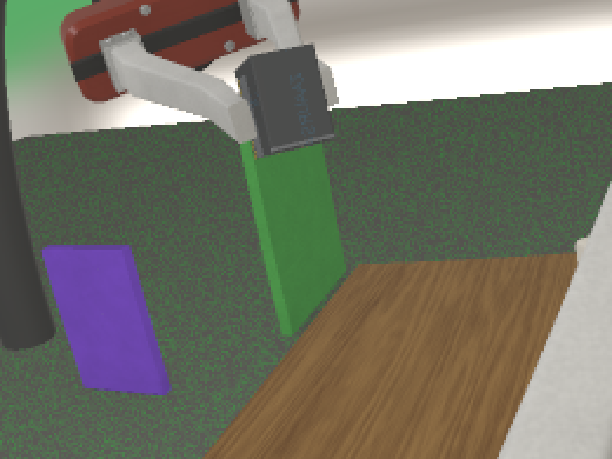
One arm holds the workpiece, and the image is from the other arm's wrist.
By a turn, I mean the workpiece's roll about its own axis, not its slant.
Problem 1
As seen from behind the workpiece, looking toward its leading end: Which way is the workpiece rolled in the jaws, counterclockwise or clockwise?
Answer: Counterclockwise
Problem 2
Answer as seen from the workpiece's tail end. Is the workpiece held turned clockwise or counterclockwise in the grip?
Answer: Counterclockwise
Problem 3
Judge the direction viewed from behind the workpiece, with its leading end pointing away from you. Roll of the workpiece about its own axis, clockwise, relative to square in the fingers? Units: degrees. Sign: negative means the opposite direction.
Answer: -9
